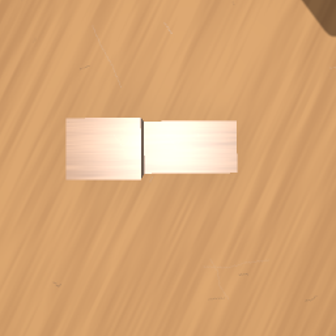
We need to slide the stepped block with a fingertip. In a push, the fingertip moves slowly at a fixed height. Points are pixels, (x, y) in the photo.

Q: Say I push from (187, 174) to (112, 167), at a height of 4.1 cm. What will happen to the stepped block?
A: It slides, and turns clockwise by about 20° (seen from above).
